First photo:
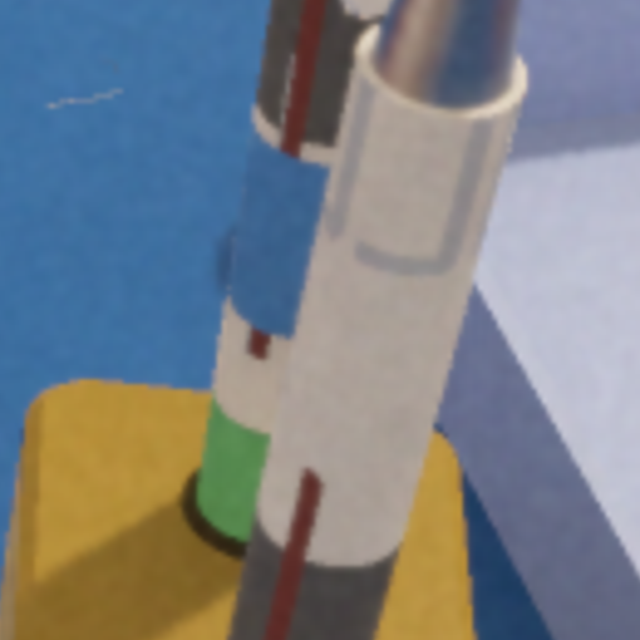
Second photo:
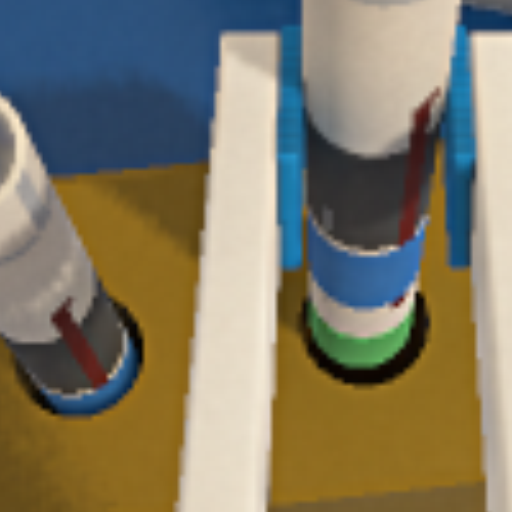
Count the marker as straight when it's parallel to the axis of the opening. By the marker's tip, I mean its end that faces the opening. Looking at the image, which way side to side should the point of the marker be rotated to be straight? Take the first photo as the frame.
Left
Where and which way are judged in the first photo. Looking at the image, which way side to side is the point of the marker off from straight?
Right
